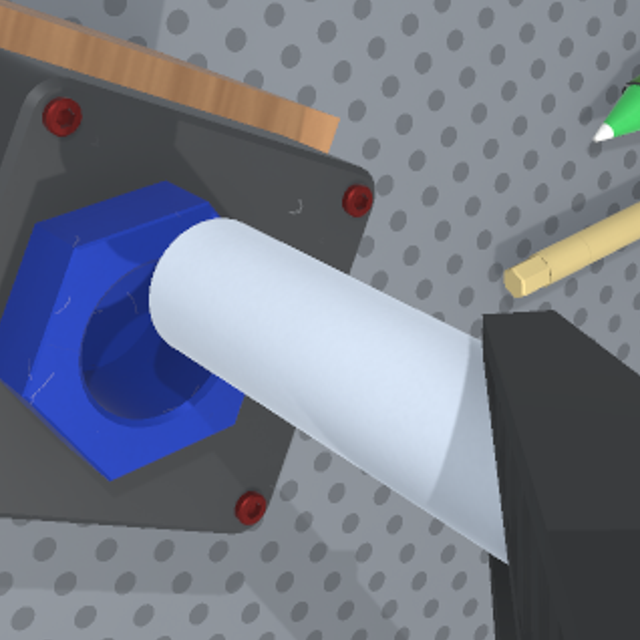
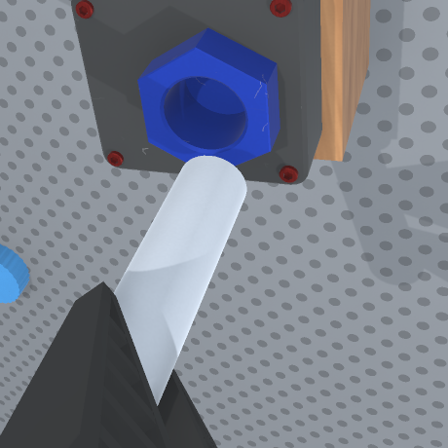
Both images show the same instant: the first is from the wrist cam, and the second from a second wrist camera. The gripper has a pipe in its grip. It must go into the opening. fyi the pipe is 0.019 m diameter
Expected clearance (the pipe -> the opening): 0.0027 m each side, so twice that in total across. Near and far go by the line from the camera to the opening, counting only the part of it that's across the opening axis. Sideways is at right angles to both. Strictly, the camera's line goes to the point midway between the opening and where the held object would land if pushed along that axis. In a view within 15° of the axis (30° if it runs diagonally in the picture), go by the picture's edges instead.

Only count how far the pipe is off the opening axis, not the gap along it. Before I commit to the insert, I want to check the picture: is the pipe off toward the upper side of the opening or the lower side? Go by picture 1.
It's off toward the upper side in the picture.
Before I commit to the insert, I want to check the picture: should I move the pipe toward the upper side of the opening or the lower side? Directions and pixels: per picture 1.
Move it toward the lower side in the picture.
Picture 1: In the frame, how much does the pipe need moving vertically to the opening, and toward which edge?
10.2 mm, toward the bottom edge
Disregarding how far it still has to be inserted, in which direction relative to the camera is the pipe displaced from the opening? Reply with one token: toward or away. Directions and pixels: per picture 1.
toward
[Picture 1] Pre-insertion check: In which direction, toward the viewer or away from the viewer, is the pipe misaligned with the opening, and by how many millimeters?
Toward the viewer, 9.4 mm
